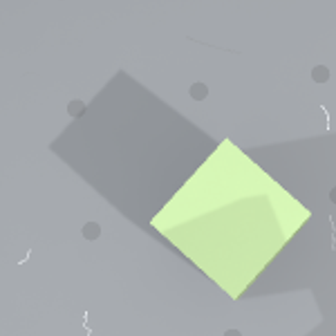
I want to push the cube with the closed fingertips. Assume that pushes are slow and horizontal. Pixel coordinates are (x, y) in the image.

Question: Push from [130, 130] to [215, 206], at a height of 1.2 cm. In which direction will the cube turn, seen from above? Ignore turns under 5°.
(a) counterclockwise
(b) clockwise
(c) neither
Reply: c
